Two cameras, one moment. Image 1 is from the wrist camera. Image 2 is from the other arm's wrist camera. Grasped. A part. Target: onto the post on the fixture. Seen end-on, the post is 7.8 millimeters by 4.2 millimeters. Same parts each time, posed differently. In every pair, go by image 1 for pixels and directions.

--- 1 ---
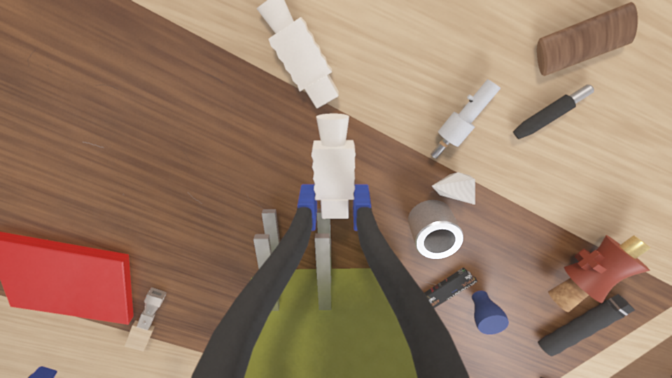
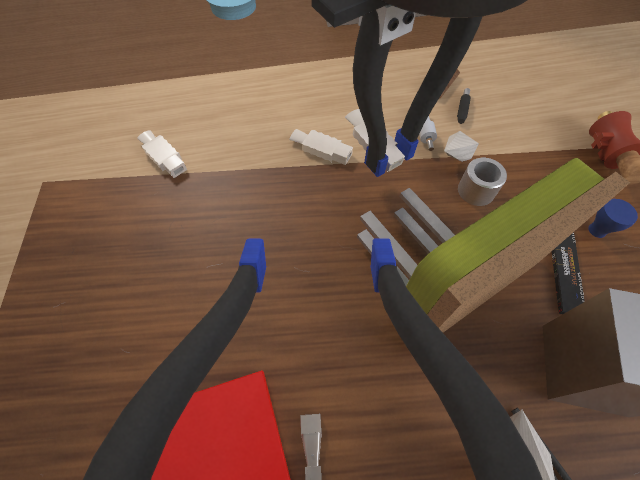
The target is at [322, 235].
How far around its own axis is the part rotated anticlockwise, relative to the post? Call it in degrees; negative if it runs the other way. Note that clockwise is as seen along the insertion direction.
-1
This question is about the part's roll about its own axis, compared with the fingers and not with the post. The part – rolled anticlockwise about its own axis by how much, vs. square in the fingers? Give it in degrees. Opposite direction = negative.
0
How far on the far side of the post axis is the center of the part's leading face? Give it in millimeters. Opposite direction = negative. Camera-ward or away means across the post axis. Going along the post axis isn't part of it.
-5

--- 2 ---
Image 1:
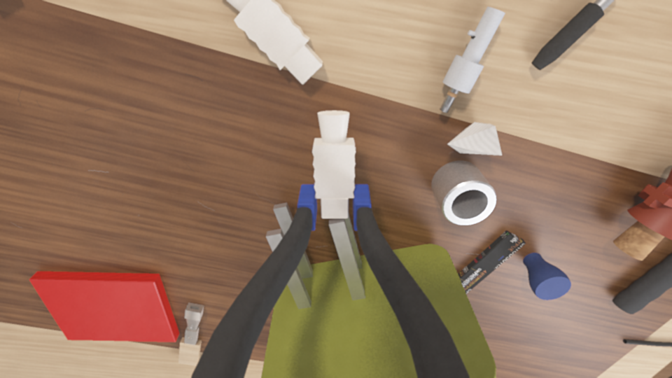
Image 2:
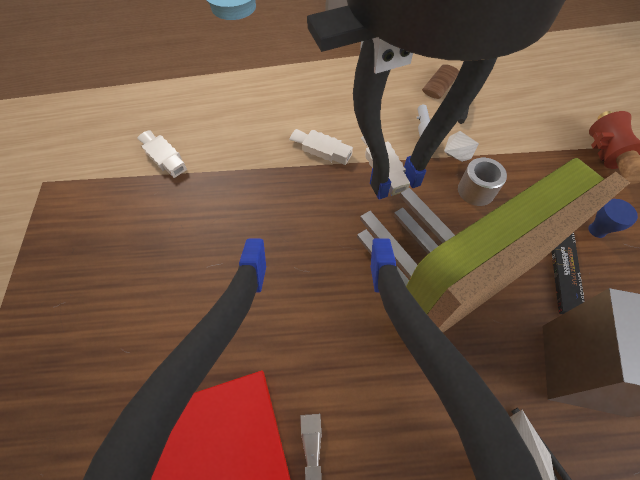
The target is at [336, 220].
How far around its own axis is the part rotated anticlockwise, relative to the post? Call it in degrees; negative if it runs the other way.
-1
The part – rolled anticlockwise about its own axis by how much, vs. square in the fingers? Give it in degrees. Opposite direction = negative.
0
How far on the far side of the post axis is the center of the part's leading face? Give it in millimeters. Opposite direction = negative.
2

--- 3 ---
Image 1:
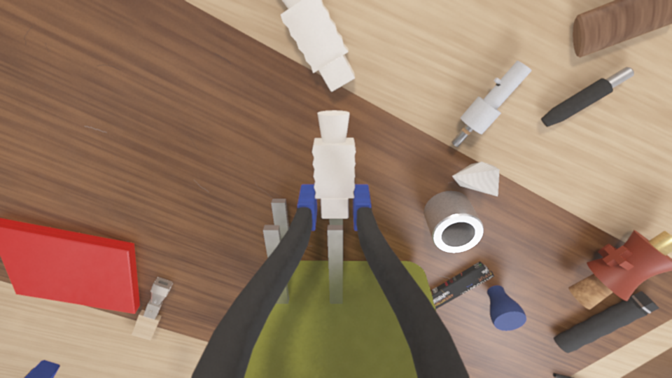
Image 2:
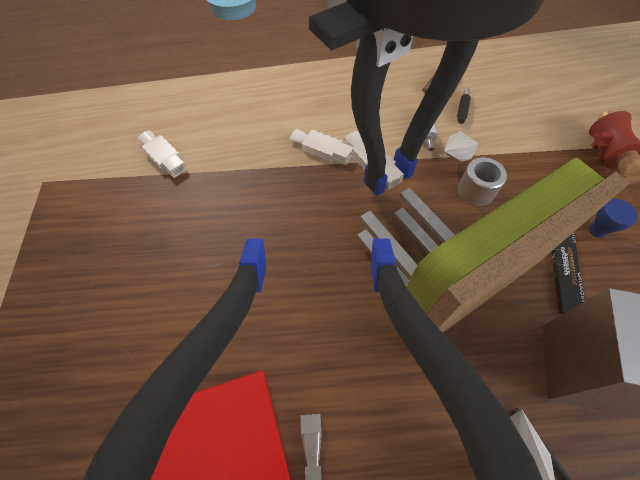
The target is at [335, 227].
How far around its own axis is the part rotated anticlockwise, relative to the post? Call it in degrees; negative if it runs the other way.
0
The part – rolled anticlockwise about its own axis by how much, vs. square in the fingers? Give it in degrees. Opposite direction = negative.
0
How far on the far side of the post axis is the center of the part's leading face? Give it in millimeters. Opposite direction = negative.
0

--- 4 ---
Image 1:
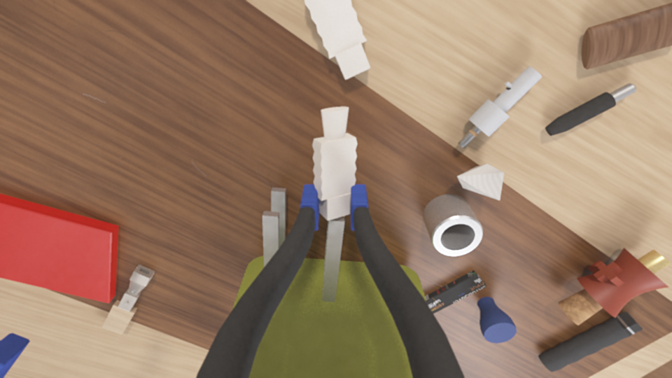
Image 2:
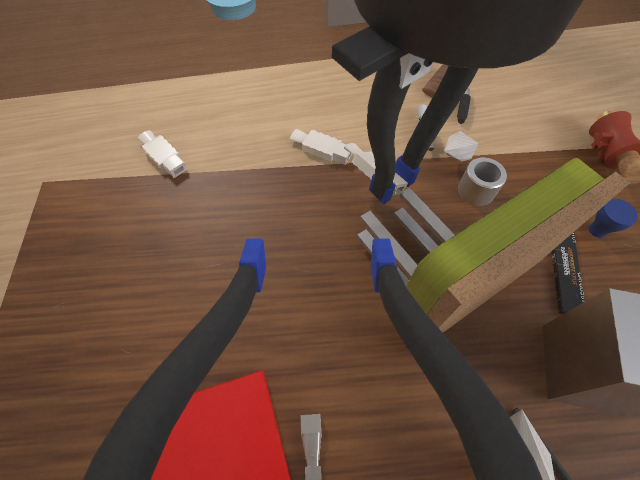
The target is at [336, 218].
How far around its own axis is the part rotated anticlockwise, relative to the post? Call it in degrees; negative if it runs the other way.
30
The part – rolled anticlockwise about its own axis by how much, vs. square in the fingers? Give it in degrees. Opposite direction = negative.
30
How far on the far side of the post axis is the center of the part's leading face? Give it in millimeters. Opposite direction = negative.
0

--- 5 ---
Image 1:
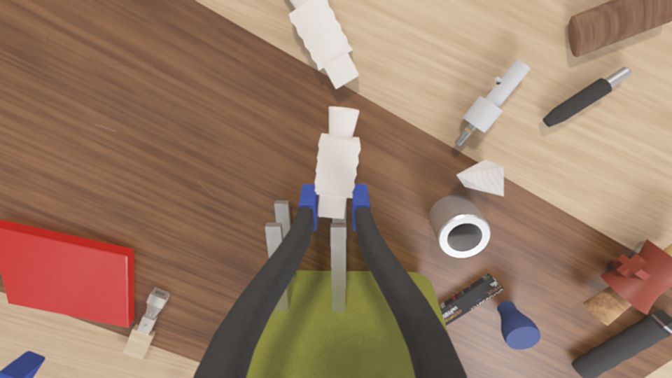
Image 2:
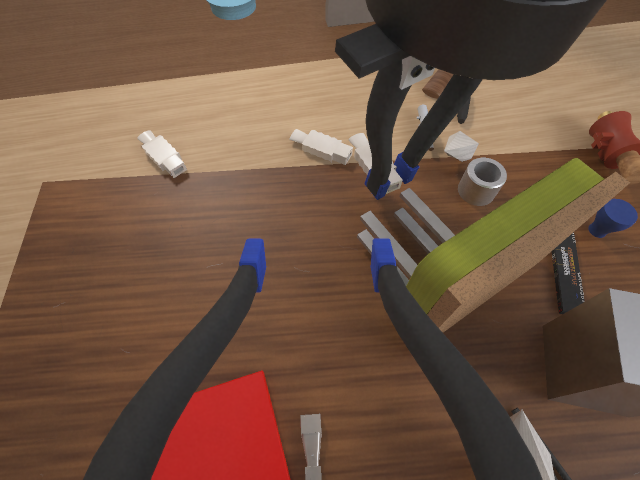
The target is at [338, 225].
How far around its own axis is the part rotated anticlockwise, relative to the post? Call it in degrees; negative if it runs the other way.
1
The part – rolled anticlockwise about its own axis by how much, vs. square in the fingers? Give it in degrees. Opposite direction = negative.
0
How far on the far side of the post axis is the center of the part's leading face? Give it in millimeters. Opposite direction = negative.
0
